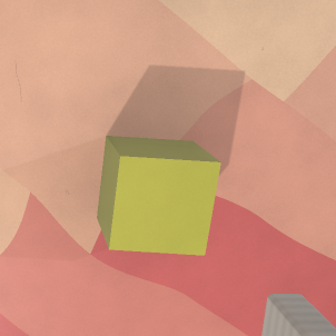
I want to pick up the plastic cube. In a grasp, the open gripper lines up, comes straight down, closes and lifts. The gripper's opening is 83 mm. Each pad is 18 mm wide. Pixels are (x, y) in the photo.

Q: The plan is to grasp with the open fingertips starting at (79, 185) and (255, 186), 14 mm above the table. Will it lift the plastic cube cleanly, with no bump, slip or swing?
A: Yes
